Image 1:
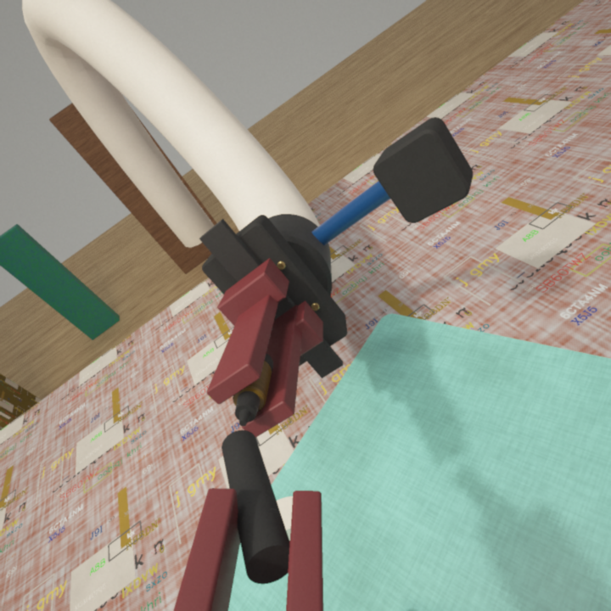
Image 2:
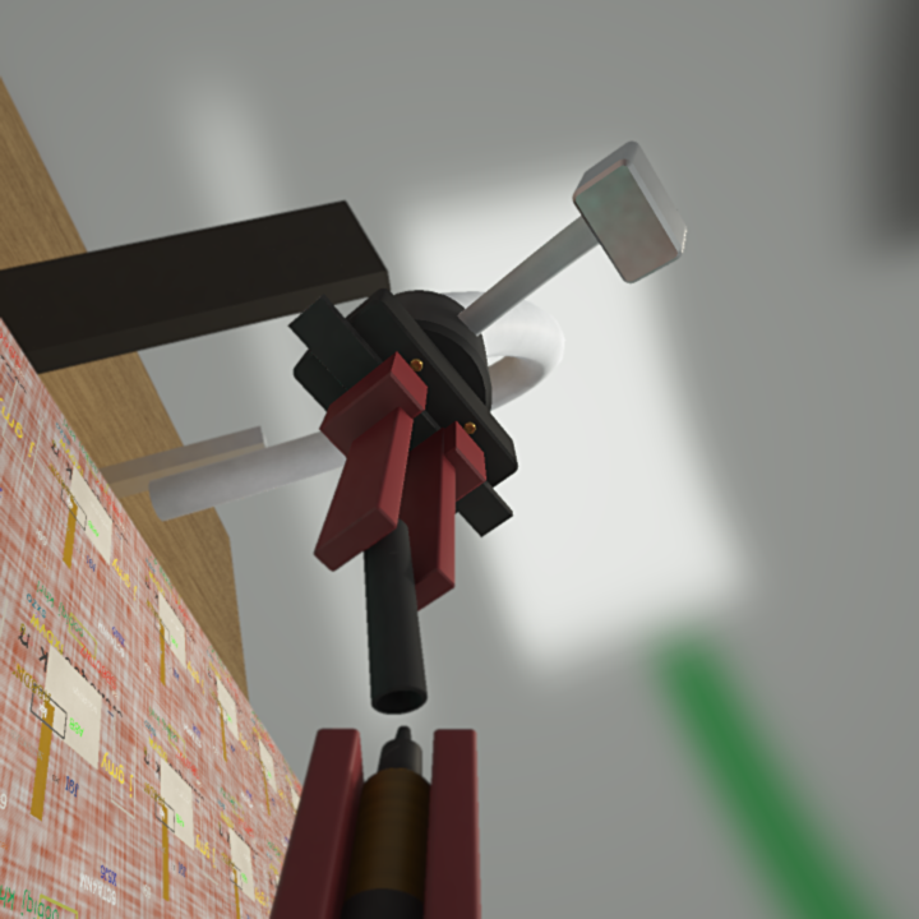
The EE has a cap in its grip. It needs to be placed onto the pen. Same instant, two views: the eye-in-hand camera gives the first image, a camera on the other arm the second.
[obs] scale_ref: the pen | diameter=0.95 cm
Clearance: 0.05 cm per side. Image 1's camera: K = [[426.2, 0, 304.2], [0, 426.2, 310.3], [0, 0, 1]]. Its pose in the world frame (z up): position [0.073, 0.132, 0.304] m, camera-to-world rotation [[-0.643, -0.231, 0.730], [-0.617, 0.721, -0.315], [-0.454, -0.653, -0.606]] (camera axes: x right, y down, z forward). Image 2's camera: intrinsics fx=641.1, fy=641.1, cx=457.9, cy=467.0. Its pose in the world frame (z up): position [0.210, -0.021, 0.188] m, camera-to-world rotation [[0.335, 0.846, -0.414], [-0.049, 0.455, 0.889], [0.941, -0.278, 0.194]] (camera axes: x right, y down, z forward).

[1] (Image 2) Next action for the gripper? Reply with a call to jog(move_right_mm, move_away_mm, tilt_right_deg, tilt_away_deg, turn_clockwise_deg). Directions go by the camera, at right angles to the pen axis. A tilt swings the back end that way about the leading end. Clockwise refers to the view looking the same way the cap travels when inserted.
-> jog(1.7, -1.4, 11, 17, 0)
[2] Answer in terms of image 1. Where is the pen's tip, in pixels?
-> (242, 423)
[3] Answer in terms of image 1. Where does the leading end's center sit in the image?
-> (239, 444)
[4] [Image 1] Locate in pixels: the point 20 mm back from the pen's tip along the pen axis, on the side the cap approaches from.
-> (232, 462)
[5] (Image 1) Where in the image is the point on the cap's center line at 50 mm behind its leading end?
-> (270, 561)
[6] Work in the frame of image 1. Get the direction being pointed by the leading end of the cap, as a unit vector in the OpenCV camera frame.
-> [-0.30, -0.33, 0.90]
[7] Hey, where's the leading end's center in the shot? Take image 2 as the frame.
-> (399, 701)
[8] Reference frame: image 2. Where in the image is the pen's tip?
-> (404, 730)
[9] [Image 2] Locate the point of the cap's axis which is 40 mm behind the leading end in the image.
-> (387, 562)
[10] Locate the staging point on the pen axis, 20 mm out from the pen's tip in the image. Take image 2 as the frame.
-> (410, 663)
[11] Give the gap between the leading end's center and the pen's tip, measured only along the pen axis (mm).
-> 9 mm
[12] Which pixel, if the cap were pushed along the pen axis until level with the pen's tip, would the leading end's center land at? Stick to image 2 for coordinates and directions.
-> (395, 734)
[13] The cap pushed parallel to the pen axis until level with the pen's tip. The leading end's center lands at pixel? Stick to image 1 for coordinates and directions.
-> (243, 428)
